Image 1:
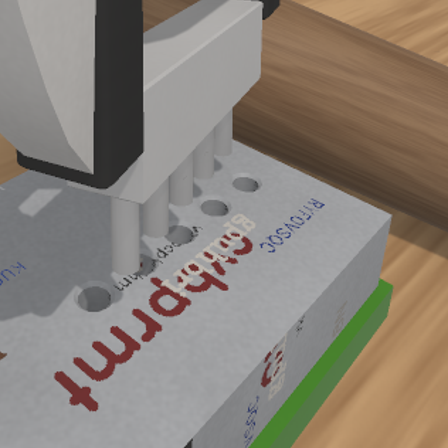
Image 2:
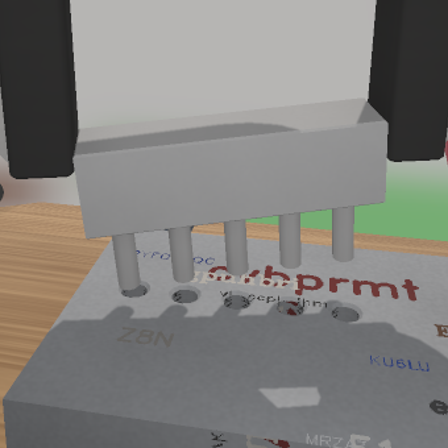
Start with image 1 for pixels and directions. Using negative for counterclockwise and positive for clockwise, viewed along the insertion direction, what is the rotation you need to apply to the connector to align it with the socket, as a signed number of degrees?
+16°
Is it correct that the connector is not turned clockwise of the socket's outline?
Yes
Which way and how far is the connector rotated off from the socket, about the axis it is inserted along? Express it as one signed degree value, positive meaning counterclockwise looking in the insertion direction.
+16°
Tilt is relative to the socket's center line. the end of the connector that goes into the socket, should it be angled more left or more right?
left
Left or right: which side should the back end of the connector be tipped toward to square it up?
Right
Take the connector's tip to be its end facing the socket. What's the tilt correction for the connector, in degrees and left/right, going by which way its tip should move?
3° left
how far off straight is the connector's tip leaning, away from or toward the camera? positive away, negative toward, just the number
-7°
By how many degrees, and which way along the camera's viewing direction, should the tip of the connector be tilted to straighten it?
7° away from the camera
